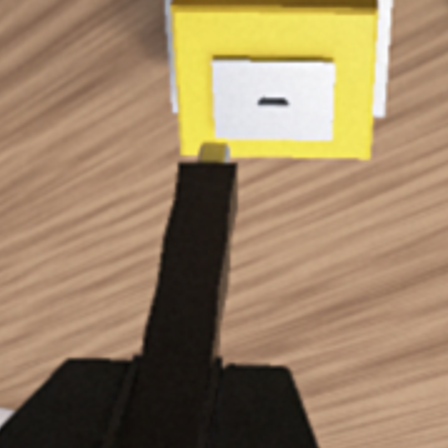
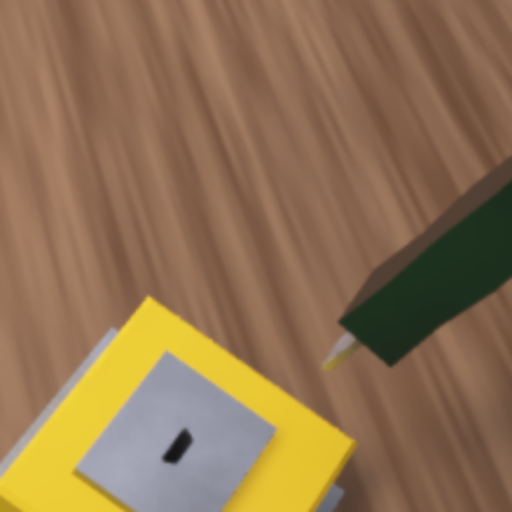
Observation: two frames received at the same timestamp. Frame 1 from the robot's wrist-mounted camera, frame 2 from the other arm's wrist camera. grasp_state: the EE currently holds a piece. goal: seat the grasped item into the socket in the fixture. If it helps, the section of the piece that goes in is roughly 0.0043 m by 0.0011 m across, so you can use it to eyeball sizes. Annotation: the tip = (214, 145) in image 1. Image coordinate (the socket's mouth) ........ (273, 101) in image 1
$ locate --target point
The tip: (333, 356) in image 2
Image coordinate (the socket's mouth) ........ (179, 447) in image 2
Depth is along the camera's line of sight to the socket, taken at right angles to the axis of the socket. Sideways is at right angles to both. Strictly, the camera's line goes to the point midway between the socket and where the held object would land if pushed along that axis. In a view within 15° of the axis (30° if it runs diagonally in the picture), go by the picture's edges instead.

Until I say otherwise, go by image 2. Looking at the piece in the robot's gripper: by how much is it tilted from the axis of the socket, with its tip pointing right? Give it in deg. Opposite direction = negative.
-9

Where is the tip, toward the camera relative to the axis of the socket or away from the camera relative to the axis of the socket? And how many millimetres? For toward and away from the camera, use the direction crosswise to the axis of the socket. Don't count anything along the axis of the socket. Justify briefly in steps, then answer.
Image 2: tip at (333, 356), socket at (179, 447)
Image 1: tip at (214, 145), socket at (273, 101)
Let g be the gap along the axis, d the offset away from image 2's camera, and s the offset to the right in image 2
s ≈ 7.6 mm
In image 2 it looks 15.4 mm out along the axis: 0.5 g + 0.87 d - 0.04 s = 15.4
In image 1 it looks 6.3 mm out along the axis: 0.62 g + 0.04 d - 0.78 s = 6.3
Solving: g = 19.3 mm, d = 7.0 mm
Answer: 7.0 mm away

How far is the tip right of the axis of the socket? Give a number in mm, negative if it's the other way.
7.6
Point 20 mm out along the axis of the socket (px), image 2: (236, 358)
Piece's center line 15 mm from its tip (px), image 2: (414, 292)
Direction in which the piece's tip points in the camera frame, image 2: [-0.41, 0.39, 0.82]
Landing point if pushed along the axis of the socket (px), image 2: (270, 441)
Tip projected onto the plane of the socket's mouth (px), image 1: (224, 60)

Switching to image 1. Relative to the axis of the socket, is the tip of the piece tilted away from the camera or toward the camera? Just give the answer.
Away

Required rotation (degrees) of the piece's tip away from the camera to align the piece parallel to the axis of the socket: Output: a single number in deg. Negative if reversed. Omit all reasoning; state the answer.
-9
